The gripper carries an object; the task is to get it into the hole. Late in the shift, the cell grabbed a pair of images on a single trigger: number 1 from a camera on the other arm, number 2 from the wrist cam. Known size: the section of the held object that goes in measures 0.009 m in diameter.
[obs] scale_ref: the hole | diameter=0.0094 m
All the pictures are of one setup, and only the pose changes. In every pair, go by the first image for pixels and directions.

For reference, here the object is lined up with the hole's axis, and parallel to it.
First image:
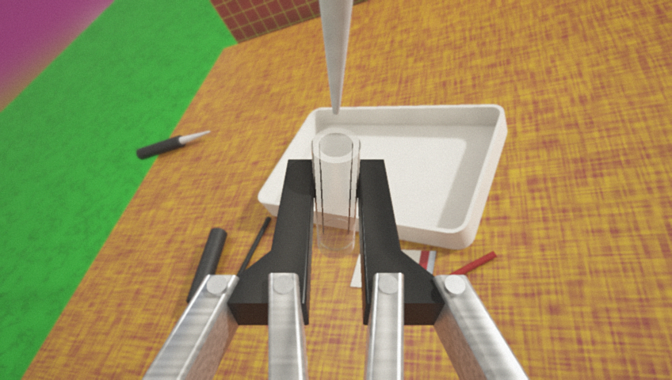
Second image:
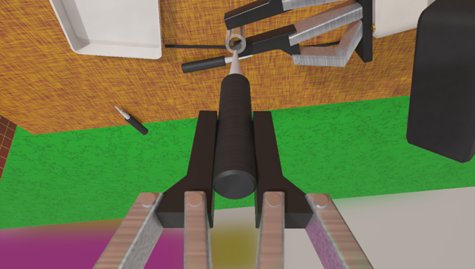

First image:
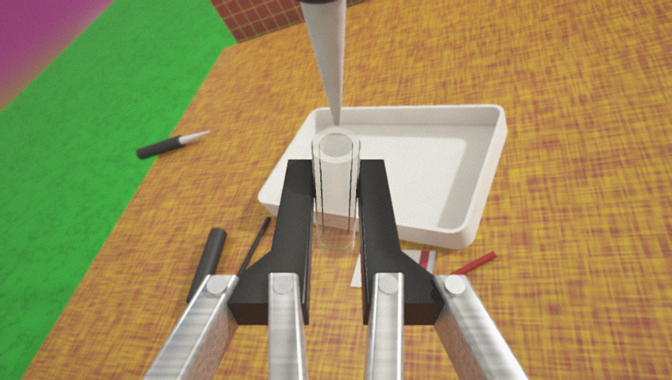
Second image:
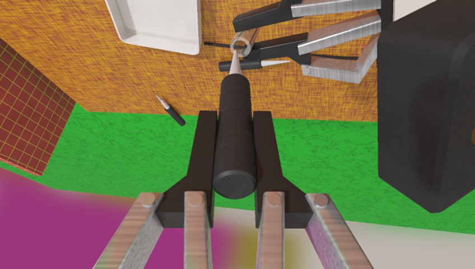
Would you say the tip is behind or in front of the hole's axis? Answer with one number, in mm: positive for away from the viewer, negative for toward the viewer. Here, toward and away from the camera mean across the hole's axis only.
2

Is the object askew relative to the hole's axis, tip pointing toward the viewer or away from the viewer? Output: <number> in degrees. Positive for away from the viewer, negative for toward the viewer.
13

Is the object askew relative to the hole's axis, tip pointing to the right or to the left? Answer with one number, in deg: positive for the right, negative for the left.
4

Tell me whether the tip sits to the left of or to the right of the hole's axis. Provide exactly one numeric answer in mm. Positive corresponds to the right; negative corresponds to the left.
0
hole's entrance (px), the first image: x=336, y=144
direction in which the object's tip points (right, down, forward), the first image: [0.07, 0.44, 0.89]
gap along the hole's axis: 6 mm

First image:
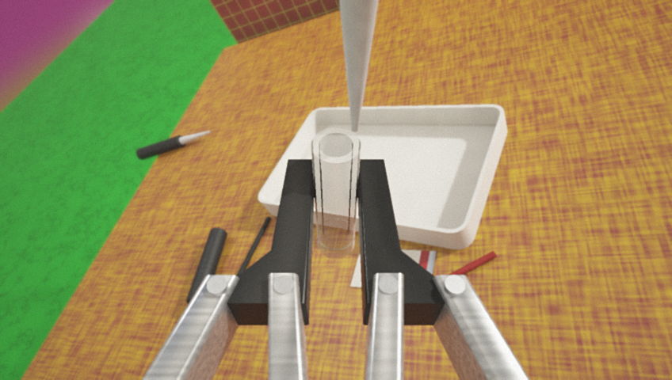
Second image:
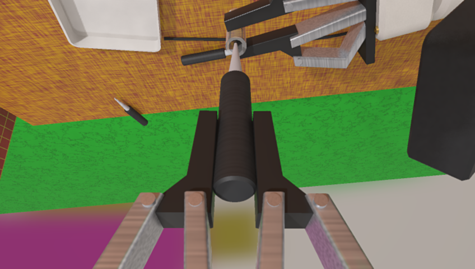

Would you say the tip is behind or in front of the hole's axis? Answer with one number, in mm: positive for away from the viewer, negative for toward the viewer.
-1

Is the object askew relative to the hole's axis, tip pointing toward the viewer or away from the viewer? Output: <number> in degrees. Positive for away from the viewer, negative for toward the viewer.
0

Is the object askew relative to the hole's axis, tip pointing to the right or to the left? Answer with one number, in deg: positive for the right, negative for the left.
1

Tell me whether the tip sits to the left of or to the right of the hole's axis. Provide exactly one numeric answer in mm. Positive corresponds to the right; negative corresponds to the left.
5
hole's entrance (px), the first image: x=336, y=144
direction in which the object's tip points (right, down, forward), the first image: [0.01, 0.63, 0.77]
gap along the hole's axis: 7 mm

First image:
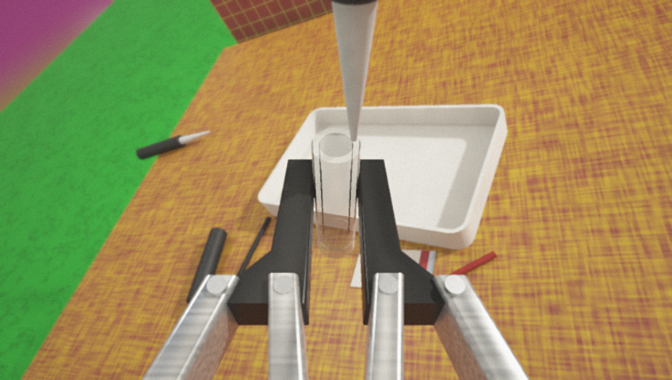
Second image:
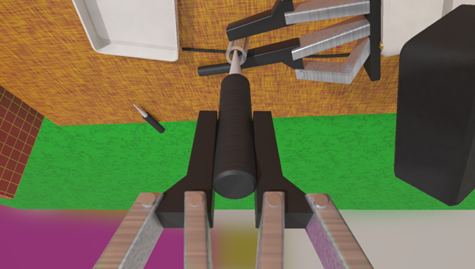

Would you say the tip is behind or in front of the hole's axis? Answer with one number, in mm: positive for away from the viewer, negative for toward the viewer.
-2

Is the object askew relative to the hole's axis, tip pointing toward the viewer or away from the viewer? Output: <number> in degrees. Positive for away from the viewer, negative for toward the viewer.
6

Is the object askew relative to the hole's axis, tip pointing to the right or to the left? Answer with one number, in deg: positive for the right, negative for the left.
2

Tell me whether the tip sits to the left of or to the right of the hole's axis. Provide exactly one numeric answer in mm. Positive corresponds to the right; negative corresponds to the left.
5
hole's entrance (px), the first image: x=336, y=144
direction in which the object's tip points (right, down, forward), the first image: [0.03, 0.55, 0.84]
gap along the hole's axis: 4 mm

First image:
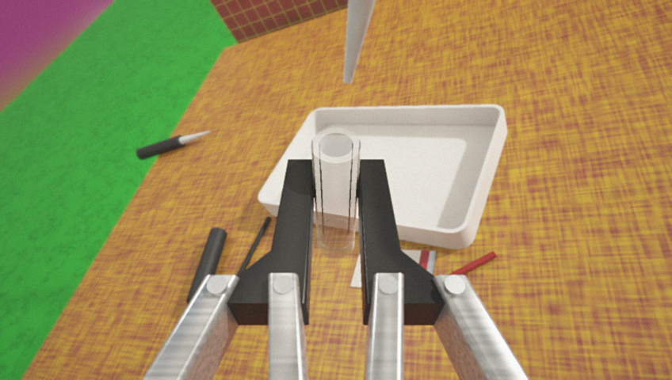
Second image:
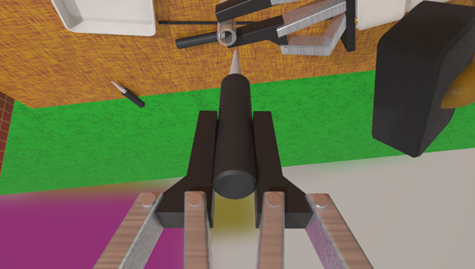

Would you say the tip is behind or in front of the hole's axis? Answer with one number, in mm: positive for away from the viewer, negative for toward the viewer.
-7

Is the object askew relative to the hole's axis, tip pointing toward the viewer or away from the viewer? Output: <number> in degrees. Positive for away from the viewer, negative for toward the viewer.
1

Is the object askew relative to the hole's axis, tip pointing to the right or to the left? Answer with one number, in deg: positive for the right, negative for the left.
-7

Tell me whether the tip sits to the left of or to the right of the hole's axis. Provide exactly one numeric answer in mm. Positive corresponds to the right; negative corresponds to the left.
3
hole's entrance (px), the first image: x=336, y=144
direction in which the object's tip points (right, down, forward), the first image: [-0.12, 0.61, 0.78]
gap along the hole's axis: 26 mm

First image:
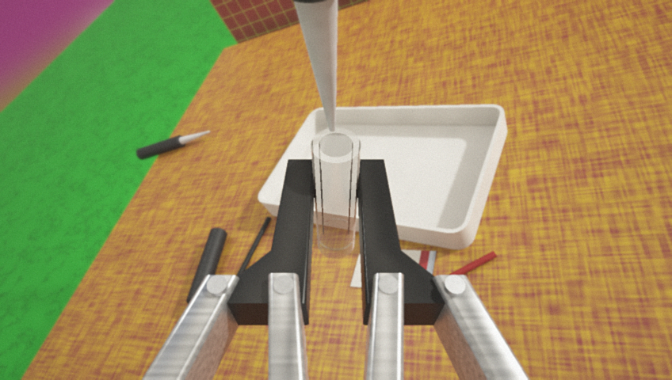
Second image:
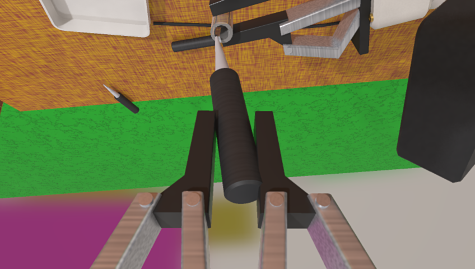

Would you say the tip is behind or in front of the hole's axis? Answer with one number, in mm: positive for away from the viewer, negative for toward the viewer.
3

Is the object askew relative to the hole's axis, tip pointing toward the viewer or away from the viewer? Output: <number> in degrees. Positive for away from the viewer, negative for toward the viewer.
7

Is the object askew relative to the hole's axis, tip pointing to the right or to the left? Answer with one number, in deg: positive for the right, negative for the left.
4

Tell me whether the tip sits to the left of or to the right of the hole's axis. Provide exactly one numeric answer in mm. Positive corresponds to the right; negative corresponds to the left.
-1
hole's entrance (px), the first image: x=336, y=144
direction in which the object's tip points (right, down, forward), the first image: [0.07, 0.52, 0.85]
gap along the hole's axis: 3 mm
